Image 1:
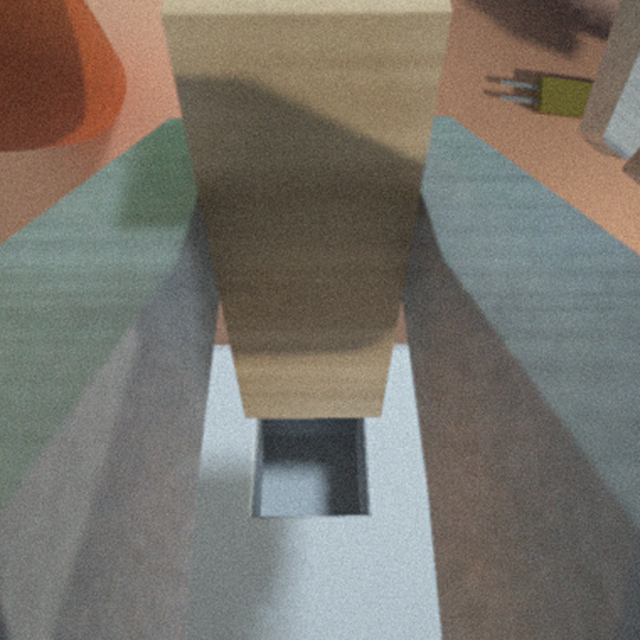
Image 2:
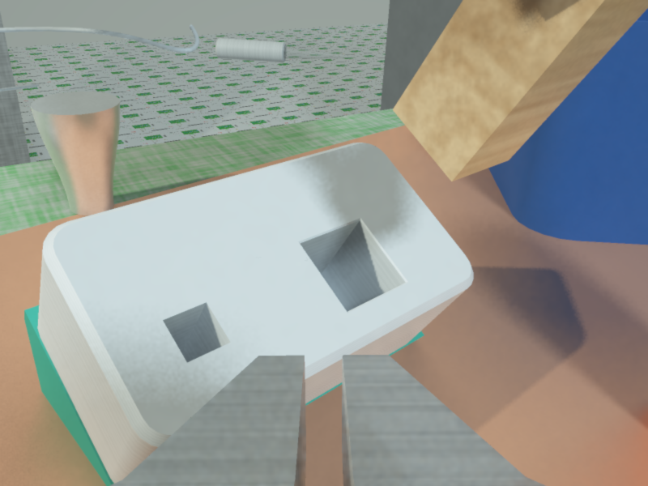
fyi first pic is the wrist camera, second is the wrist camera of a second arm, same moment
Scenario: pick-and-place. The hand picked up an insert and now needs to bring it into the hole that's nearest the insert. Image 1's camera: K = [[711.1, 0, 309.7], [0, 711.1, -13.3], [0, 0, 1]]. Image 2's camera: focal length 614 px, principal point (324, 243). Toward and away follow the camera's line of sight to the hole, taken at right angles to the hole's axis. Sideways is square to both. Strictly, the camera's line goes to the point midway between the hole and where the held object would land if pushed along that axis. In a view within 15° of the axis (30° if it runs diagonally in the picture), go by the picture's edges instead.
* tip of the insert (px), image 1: (312, 346)
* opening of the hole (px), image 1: (309, 447)
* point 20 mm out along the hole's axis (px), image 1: (309, 405)
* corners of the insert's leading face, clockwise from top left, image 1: (252, 285), (371, 283), (381, 417), (244, 418)
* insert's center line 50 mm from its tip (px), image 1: (308, 85)
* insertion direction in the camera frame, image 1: [0.00, 0.74, 0.67]
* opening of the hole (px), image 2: (354, 262)
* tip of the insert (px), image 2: (451, 135)
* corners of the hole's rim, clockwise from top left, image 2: (300, 242), (360, 219), (406, 281), (347, 310)
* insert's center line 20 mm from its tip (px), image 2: (526, 40)
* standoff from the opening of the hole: 40.4 mm
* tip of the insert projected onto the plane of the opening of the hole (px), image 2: (353, 263)
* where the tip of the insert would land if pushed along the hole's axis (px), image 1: (312, 446)

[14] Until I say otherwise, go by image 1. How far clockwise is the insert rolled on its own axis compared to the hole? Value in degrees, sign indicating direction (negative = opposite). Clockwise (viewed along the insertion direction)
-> 0
